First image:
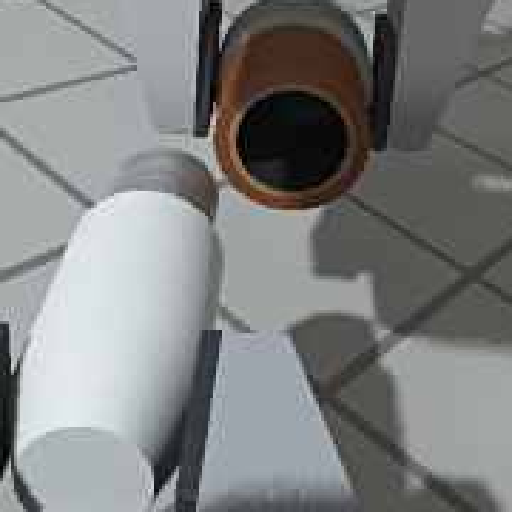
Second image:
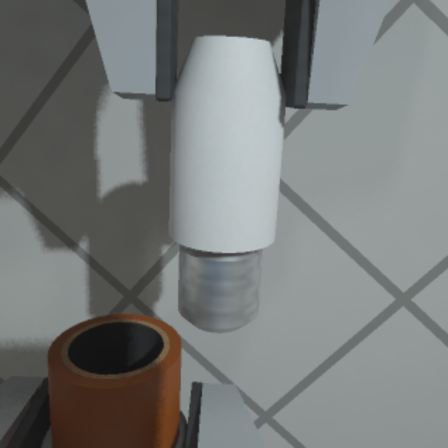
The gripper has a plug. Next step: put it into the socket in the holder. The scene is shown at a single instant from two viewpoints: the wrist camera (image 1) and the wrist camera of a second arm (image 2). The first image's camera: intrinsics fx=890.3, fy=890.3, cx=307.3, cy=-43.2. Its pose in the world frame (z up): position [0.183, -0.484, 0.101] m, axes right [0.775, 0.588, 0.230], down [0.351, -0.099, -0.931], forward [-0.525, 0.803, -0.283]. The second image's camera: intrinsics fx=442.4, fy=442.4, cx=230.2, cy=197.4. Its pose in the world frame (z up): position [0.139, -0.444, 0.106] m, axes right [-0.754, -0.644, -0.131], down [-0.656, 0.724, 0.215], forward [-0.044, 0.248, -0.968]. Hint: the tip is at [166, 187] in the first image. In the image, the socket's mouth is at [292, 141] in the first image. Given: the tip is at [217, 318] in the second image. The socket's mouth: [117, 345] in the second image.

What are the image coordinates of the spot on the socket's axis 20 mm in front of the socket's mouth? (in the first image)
[289, 240]

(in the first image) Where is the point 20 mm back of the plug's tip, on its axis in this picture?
[136, 296]

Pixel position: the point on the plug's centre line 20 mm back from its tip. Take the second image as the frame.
[224, 194]

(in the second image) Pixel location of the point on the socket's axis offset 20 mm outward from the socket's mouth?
[115, 211]

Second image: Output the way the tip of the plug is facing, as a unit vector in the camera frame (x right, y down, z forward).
[-0.05, 0.97, 0.24]

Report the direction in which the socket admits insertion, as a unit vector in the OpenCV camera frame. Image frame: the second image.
[-0.05, 0.97, 0.24]

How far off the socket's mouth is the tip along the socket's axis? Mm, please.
1.5 mm

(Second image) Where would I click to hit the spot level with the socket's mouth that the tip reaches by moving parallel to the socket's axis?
[217, 326]

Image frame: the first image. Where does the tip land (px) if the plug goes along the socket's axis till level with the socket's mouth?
[168, 181]

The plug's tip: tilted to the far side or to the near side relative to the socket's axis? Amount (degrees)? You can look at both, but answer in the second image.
0°

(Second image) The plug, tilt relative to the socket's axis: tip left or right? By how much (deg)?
0°

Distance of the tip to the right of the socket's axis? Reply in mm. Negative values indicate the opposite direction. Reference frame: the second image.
14.8

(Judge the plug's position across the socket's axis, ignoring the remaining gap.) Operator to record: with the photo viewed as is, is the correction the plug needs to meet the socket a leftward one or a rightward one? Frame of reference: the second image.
Leftward

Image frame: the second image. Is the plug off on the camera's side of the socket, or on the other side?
the other side
